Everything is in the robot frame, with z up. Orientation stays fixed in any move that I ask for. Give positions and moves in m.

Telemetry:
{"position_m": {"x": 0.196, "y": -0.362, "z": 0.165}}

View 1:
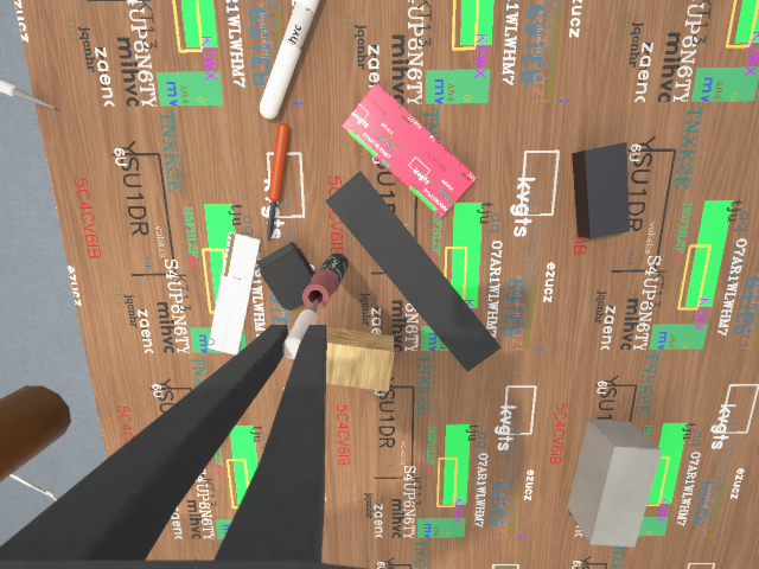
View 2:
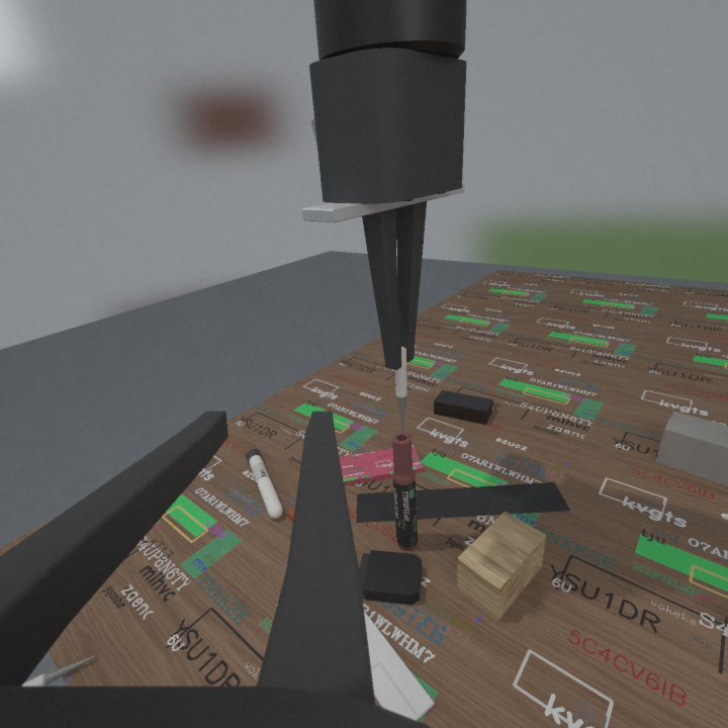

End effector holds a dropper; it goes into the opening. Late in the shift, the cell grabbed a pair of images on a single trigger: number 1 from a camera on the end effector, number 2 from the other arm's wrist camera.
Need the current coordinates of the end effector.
{"x": 0.196, "y": -0.362, "z": 0.165}

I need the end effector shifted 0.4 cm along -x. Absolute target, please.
{"x": 0.192, "y": -0.362, "z": 0.165}
